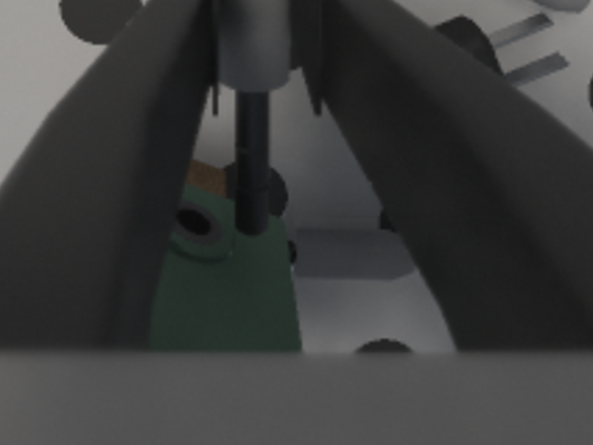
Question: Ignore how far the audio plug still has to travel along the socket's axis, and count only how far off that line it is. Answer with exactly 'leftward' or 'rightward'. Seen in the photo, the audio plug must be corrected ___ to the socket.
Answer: leftward

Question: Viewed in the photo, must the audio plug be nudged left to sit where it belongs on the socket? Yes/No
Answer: Yes

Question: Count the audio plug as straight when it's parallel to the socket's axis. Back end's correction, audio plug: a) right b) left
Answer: a

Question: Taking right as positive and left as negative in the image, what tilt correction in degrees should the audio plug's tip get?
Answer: -21°
